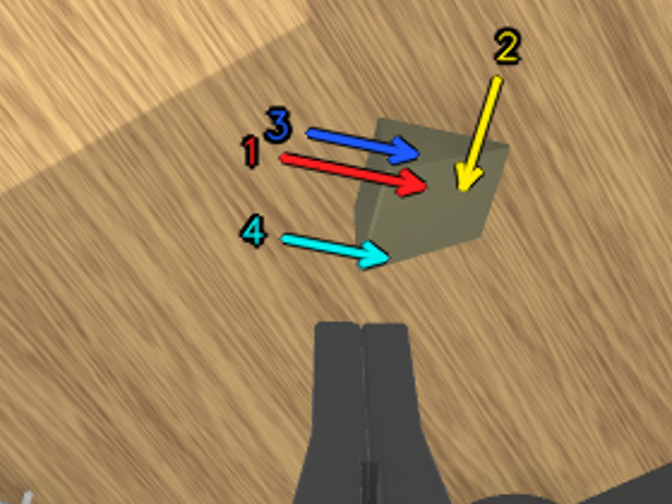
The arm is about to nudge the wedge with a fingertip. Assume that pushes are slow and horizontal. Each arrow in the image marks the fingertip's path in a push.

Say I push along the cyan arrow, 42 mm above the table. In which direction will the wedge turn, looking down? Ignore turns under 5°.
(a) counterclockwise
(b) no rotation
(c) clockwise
a
